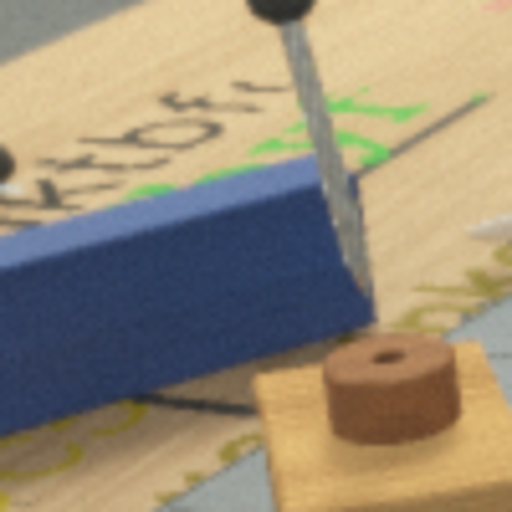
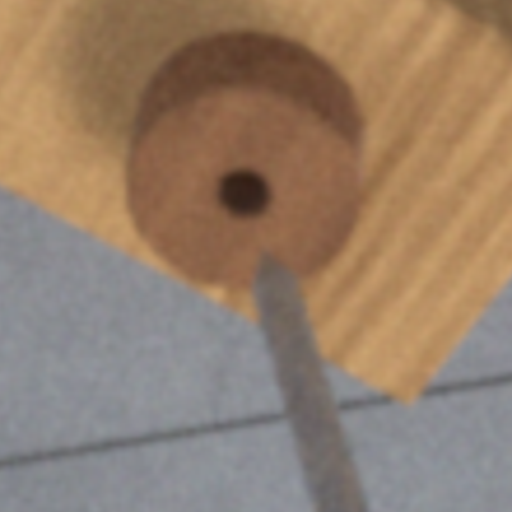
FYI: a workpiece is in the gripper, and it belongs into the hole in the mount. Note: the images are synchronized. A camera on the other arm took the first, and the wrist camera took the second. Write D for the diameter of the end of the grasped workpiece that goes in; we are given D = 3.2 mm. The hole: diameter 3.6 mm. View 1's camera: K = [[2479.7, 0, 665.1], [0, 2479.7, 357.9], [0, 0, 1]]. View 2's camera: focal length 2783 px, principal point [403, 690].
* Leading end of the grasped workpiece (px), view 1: [368, 296]
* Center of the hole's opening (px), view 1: [388, 357]
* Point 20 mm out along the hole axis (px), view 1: [366, 202]
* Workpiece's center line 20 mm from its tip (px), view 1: [322, 137]
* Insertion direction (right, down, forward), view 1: [0.08, 0.92, 0.38]
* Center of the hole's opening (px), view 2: [242, 194]
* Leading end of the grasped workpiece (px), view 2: [264, 251]
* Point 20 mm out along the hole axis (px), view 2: [220, 357]
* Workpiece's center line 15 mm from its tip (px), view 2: [301, 375]
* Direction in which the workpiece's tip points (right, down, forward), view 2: [-0.19, -0.64, 0.75]
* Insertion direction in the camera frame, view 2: [0.03, -0.65, 0.76]
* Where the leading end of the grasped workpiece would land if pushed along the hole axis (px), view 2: [271, 192]
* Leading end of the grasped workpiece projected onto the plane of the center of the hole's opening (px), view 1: [376, 354]
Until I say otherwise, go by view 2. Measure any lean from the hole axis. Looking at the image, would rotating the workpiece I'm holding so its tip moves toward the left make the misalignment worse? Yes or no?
Yes
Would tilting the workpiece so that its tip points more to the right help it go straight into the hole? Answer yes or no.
yes
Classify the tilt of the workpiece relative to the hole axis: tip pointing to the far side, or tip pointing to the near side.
Far side
